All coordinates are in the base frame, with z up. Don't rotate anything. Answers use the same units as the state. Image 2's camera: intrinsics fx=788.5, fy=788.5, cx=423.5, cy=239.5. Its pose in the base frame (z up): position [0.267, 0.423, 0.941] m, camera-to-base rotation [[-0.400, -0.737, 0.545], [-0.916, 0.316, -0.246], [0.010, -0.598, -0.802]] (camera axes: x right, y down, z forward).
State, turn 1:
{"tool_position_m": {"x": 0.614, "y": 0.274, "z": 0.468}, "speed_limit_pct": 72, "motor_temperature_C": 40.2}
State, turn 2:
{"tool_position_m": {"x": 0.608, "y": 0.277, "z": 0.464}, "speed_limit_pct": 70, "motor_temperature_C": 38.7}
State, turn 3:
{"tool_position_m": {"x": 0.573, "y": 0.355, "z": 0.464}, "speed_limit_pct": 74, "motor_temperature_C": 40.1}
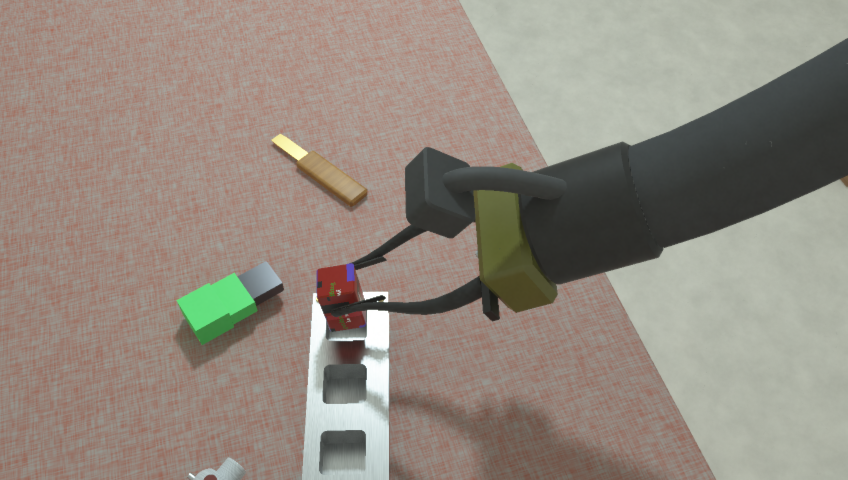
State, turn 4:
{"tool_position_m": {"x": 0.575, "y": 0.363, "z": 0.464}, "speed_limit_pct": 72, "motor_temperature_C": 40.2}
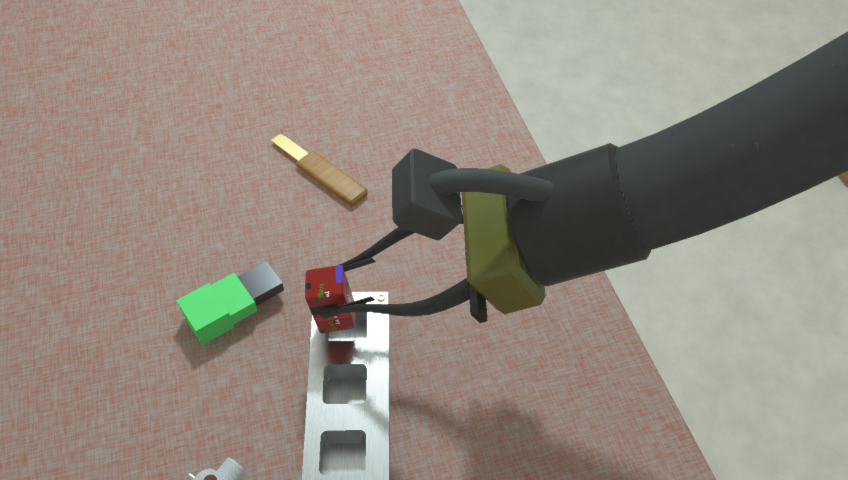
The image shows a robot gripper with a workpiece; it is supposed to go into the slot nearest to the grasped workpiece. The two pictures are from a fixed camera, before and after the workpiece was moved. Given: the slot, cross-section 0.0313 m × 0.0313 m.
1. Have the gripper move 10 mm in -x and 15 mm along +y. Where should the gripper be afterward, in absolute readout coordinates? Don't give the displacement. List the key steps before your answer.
Now at {"x": 0.575, "y": 0.363, "z": 0.464}
Move by {"x": -0.010, "y": 0.015, "z": 0.000}
x: 0.575 - 0.010 = 0.565
y: 0.363 + 0.015 = 0.378
z: 0.464 + 0.000 = 0.464
Answer: {"x": 0.565, "y": 0.378, "z": 0.464}
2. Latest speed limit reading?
72%
